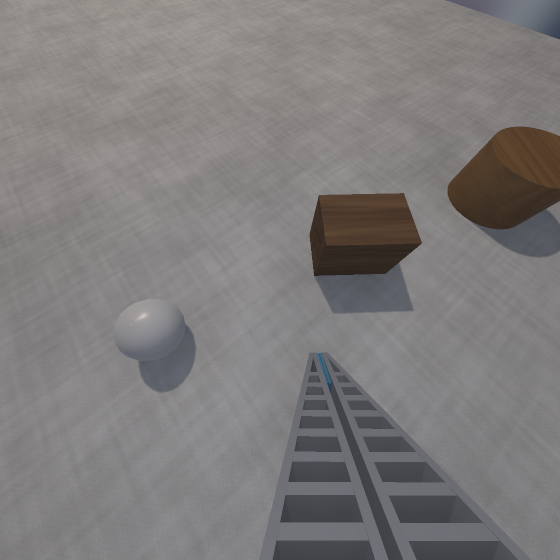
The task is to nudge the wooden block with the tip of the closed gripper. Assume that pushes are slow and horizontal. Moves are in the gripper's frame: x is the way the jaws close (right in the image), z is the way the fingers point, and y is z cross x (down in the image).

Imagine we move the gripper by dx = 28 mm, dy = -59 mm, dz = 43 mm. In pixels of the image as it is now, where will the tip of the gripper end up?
[350, 252]

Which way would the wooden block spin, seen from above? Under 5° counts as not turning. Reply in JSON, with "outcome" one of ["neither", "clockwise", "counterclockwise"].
{"outcome": "neither"}

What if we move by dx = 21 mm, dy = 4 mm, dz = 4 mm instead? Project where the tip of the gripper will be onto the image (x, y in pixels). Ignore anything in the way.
[351, 362]

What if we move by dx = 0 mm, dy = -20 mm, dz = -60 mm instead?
[364, 437]

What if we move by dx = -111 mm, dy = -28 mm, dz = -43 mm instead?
[13, 367]
